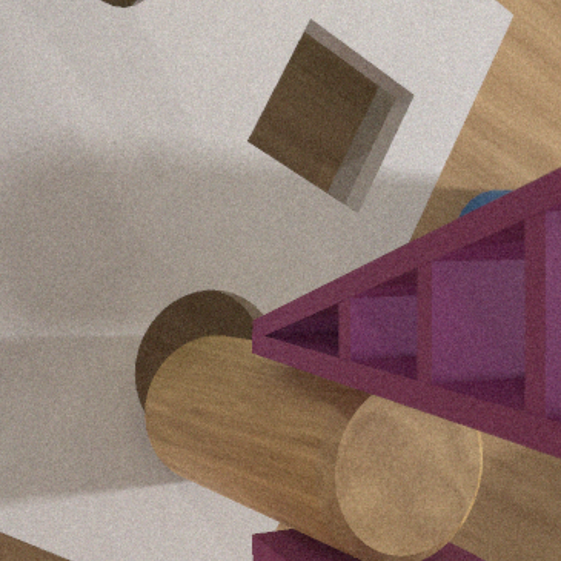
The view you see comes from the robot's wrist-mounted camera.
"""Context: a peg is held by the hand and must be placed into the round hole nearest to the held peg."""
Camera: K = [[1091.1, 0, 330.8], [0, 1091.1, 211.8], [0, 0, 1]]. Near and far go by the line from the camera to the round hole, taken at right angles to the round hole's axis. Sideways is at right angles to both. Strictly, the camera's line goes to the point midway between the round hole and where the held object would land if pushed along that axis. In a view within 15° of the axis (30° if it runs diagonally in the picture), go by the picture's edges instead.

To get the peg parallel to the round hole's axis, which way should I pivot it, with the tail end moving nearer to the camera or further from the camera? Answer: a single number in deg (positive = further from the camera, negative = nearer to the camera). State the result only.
1
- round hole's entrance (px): (209, 368)
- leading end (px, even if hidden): (210, 407)
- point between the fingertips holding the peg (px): (325, 436)
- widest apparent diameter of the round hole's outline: 159 px
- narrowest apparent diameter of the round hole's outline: 142 px
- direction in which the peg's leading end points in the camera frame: [-0.49, 0.04, 0.87]
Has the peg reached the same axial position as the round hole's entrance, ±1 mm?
yes
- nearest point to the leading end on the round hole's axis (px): (211, 368)
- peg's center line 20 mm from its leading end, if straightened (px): (276, 433)
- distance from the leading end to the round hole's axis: 5.3 mm
